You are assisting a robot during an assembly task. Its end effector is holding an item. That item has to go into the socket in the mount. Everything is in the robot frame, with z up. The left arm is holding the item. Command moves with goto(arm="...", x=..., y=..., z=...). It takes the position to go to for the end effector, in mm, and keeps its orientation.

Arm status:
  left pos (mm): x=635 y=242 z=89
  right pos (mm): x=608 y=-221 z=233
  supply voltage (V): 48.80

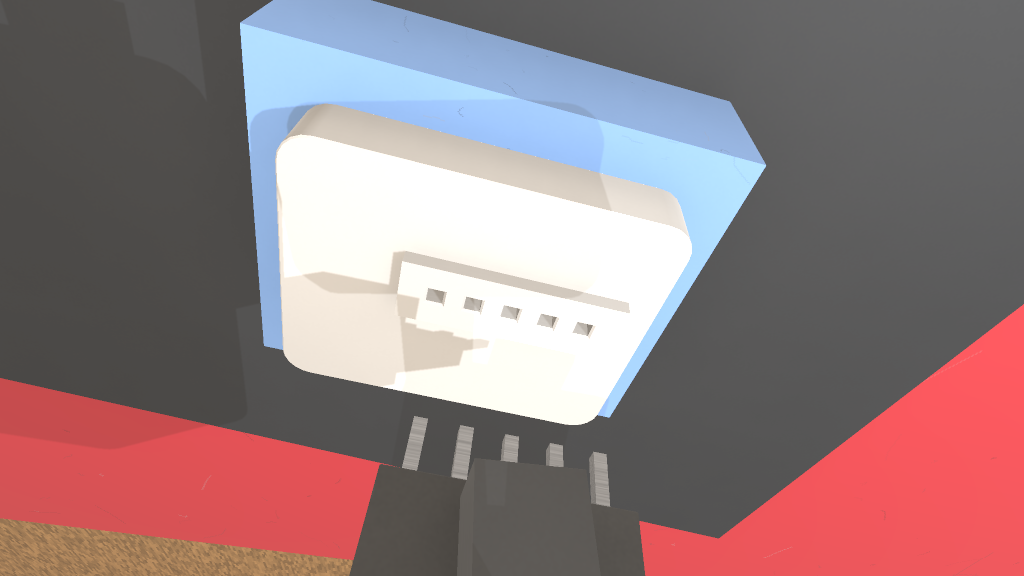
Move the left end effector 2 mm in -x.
goto(arm="left", x=633, y=242, z=89)

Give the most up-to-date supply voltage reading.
48.80 V
